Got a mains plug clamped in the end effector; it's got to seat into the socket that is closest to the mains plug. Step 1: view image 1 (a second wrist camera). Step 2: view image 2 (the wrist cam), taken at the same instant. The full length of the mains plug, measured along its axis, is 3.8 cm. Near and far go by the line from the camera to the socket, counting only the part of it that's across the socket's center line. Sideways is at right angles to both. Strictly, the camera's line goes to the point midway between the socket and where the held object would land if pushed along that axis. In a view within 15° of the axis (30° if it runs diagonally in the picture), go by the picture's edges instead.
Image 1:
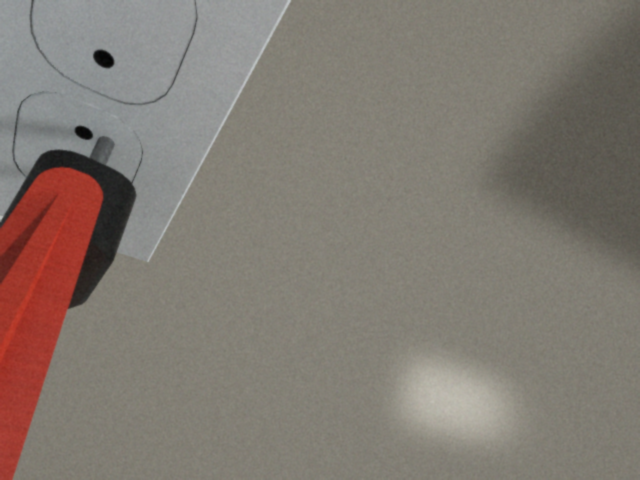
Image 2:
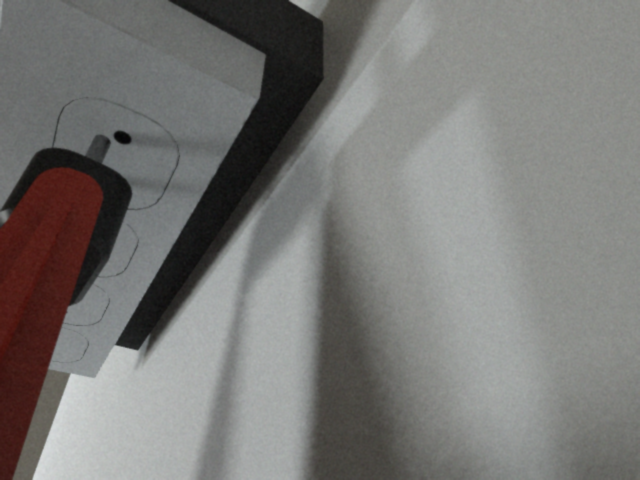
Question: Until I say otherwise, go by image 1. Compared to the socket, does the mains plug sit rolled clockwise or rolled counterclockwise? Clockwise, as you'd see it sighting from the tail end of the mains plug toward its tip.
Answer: clockwise
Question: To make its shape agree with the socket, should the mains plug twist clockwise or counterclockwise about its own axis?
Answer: counterclockwise
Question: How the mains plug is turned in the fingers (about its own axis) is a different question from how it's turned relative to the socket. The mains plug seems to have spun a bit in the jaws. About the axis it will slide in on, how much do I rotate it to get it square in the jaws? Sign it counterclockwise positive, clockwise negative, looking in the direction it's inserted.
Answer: 6°
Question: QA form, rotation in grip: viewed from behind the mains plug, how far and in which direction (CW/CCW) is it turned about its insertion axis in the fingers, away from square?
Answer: 6° CW
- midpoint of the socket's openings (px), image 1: (77,156)
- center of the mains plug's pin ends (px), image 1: (96,162)
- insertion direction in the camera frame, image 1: [0.00, -0.77, 0.64]
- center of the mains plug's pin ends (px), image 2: (92,161)
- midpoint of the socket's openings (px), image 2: (114,160)
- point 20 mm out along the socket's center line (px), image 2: (92,211)
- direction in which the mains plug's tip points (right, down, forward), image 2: [0.00, -0.77, 0.64]
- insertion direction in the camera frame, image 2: [0.00, -0.77, 0.64]
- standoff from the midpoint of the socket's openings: 1.7 mm
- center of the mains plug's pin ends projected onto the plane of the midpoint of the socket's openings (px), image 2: (94,157)
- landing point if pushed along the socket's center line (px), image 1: (98,159)
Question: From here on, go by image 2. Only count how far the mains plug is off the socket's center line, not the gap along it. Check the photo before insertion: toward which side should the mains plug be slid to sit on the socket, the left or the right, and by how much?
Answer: The right, 5.1 mm
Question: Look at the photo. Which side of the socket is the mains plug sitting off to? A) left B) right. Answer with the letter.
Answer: A
